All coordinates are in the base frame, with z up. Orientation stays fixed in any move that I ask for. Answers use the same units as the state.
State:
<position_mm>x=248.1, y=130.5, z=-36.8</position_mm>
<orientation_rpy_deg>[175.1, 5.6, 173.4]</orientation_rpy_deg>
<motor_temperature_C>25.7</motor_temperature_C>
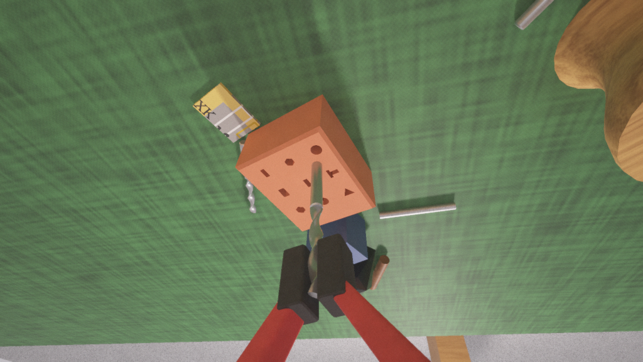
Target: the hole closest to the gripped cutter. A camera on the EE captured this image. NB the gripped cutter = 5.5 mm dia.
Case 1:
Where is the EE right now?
x=248.1, y=130.5, z=-36.8
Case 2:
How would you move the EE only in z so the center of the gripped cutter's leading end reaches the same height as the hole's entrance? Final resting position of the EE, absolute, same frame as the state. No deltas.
x=248.1, y=130.5, z=-44.1
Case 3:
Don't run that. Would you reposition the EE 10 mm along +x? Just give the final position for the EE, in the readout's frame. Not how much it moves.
x=258.1, y=130.5, z=-36.8
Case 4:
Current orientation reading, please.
[175.1, 5.6, 173.4]
